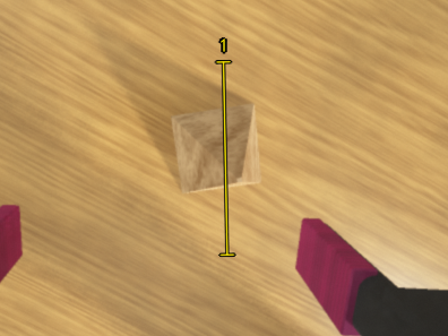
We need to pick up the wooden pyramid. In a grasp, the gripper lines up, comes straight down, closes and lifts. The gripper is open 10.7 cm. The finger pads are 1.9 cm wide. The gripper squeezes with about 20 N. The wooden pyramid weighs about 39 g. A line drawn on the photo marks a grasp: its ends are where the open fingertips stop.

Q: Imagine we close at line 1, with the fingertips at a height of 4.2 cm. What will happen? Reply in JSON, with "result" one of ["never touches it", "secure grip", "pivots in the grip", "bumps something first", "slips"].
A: {"result": "secure grip"}
